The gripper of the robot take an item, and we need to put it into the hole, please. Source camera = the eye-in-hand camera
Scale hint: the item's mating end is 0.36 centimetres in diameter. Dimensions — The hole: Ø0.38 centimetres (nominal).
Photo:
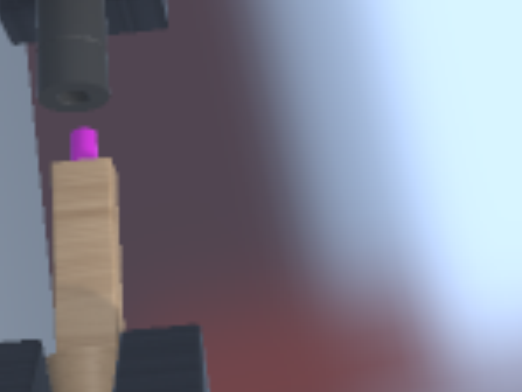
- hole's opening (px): [73, 97]
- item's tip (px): [83, 133]
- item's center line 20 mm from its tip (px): [88, 279]
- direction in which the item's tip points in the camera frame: [-0.08, -0.92, 0.39]
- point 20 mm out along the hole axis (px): [79, 248]
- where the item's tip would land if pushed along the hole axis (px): [82, 124]
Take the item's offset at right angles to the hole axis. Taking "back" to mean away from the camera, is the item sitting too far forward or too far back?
too far back
